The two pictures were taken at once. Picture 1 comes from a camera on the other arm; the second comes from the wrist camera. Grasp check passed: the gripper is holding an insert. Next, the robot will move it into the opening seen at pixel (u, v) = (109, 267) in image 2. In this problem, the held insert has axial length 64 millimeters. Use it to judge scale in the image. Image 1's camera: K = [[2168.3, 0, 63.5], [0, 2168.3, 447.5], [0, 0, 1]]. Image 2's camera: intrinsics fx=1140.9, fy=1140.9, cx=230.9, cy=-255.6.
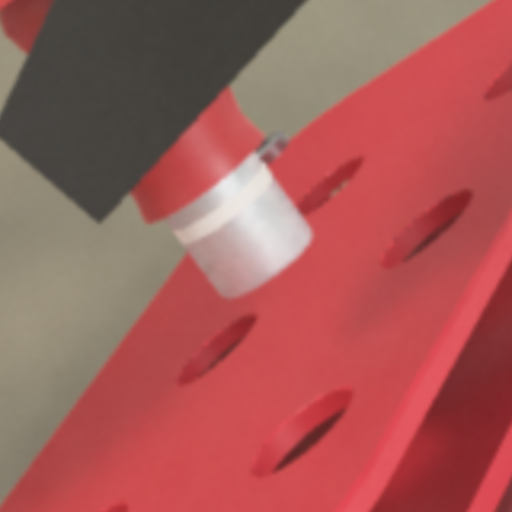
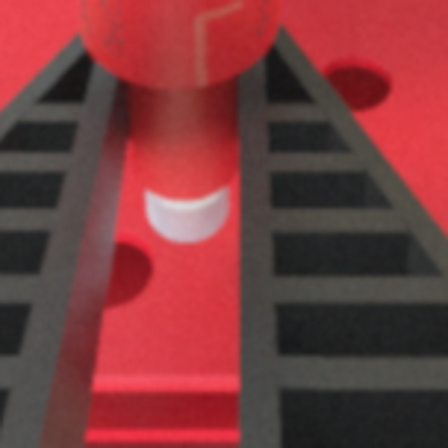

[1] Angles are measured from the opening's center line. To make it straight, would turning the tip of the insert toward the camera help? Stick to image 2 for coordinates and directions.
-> Yes
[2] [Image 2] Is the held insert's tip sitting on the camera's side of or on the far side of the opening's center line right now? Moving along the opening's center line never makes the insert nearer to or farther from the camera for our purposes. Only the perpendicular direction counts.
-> camera's side
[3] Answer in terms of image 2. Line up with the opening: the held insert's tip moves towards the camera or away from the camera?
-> away
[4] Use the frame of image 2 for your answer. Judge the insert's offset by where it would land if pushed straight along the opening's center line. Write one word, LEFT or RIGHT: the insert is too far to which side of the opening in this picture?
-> RIGHT
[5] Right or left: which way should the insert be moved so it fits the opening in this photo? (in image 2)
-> left
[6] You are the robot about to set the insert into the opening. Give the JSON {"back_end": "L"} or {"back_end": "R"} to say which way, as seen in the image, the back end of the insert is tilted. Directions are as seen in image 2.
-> {"back_end": "R"}
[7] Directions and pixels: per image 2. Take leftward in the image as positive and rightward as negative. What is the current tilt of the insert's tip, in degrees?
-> 2°
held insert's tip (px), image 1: (268, 265)
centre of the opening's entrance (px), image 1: (301, 431)
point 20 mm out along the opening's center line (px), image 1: (144, 255)
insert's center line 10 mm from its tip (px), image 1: (199, 172)
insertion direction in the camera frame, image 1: [0.66, 0.72, 0.22]
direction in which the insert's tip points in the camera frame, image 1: [0.60, 0.77, 0.22]
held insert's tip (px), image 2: (188, 207)
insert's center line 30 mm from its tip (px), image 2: (180, 20)
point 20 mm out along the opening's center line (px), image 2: (89, 150)
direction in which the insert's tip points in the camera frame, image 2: [0.01, 0.85, 0.53]
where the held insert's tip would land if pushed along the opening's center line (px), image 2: (195, 269)
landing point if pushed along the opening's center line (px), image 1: (348, 357)
